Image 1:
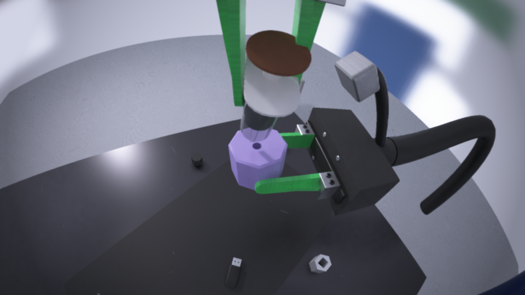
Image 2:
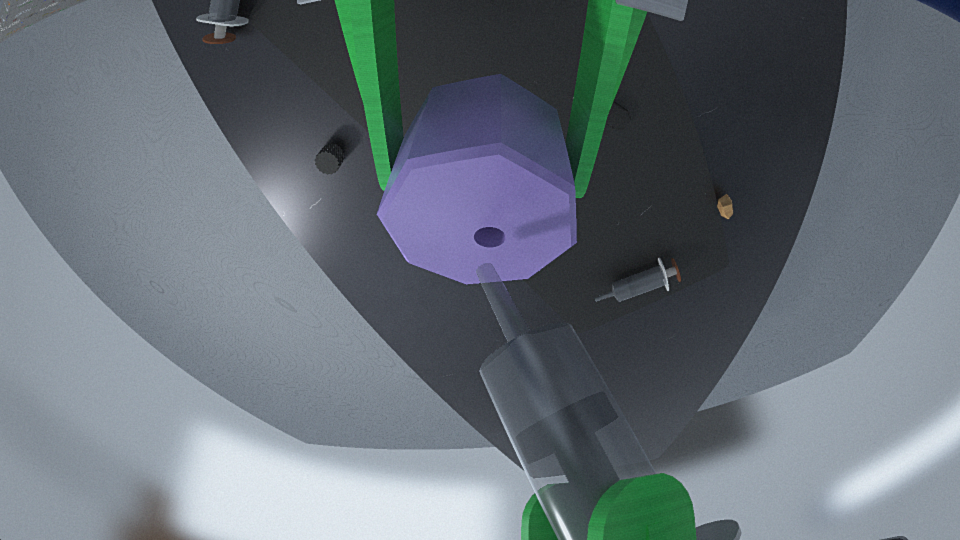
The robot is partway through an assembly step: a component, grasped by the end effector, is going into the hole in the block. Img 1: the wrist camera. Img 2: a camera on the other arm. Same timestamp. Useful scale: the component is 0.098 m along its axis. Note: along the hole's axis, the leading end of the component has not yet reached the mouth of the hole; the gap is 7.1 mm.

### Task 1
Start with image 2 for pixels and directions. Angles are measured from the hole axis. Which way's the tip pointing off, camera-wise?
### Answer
Away from the camera.

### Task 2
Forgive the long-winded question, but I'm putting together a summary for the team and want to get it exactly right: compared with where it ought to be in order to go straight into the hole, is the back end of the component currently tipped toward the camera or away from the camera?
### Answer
Toward
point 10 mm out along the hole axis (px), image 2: [488, 269]
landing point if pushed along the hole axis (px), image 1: [252, 145]

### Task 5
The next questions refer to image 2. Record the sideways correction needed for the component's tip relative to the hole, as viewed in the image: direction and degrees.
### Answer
Right, 24.4°

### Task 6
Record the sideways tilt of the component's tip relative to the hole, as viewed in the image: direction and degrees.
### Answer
Left, 24.4°
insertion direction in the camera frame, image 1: [-0.05, 0.69, 0.72]
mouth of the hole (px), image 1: [256, 145]
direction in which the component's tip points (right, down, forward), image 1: [-0.18, 0.34, 0.92]
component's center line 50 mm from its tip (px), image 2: [581, 457]
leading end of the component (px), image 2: [484, 269]
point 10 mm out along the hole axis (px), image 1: [257, 137]

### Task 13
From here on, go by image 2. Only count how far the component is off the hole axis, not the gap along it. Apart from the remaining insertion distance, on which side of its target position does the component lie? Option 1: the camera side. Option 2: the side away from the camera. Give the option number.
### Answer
2
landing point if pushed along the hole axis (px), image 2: [485, 247]
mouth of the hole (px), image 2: [489, 237]
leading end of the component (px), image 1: [252, 139]
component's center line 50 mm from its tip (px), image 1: [261, 109]
